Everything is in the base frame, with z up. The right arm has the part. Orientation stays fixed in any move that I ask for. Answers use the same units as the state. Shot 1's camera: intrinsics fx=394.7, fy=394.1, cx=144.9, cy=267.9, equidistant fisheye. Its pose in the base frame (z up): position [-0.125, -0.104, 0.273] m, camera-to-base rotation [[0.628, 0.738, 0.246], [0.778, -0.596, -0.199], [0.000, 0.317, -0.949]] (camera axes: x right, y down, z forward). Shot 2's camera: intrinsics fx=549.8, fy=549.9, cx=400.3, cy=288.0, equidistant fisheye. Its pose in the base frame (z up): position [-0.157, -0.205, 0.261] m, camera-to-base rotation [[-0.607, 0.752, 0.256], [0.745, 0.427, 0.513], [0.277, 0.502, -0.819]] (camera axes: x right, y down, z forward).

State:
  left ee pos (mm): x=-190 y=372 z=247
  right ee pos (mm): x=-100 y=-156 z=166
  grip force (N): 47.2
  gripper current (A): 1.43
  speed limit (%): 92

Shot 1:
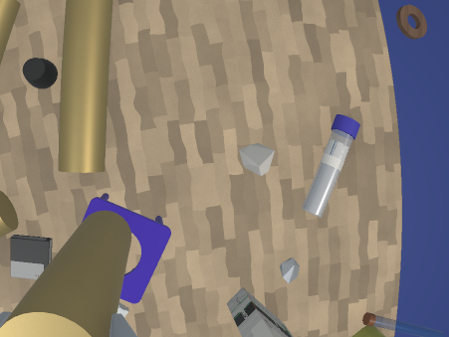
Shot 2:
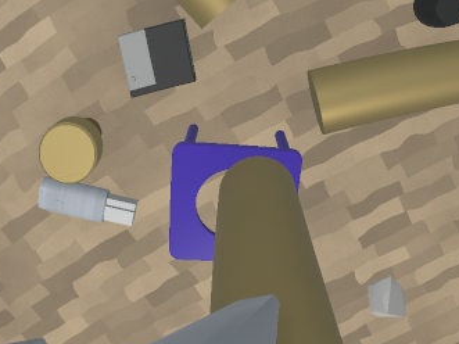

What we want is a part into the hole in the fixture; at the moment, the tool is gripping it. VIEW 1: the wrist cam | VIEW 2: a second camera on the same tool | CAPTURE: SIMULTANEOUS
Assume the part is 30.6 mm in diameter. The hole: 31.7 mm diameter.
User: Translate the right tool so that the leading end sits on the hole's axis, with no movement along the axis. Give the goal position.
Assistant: x=-88 y=-160 z=166
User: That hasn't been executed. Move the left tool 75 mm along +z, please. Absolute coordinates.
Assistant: x=-190 y=372 z=322
